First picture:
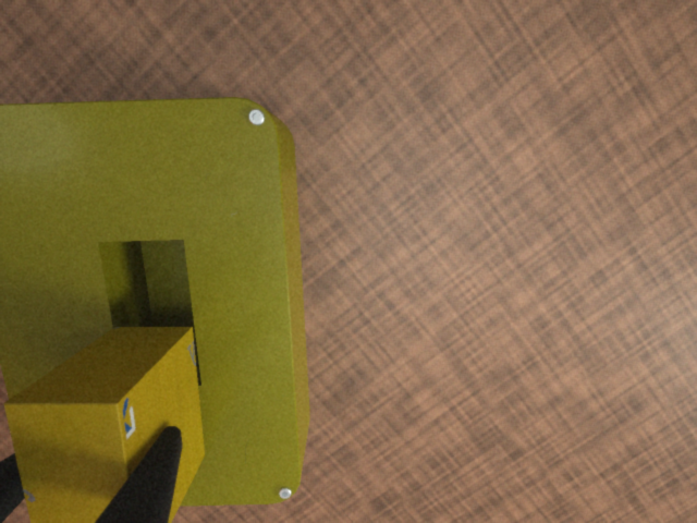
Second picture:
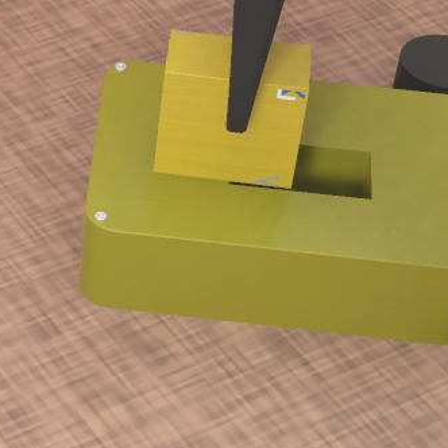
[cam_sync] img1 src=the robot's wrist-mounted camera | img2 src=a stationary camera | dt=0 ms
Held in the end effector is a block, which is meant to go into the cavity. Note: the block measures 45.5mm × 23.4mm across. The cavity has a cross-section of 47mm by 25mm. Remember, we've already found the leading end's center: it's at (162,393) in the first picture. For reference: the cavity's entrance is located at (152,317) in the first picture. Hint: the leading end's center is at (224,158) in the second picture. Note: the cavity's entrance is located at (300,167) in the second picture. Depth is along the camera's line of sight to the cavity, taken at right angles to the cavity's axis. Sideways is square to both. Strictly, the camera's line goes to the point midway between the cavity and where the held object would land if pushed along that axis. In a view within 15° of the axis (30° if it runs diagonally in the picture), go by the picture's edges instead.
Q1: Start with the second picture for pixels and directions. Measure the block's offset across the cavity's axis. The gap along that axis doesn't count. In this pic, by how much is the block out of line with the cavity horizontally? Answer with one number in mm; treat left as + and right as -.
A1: +25 mm
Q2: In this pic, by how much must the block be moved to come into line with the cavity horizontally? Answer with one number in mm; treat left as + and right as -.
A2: -25 mm
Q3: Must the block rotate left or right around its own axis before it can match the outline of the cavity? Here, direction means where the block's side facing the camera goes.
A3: right
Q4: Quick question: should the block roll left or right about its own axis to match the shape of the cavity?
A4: right
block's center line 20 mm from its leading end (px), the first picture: (128,434)
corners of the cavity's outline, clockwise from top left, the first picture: (98,242), (183,239), (201,385), (123,387)
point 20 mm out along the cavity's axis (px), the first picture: (114,345)
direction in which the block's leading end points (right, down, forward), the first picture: [0.00, -0.23, 0.97]
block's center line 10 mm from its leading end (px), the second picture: (227,134)
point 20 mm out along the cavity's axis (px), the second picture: (310,120)
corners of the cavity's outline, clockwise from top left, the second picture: (231,137), (370,152), (372,199), (228,184)
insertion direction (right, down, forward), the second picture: [-0.05, 0.70, 0.71]
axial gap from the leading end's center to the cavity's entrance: 0 mm
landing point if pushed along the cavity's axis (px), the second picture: (224,159)
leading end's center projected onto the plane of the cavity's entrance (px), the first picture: (162,392)
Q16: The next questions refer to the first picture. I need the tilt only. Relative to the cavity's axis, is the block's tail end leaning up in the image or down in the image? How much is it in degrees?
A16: 0 degrees
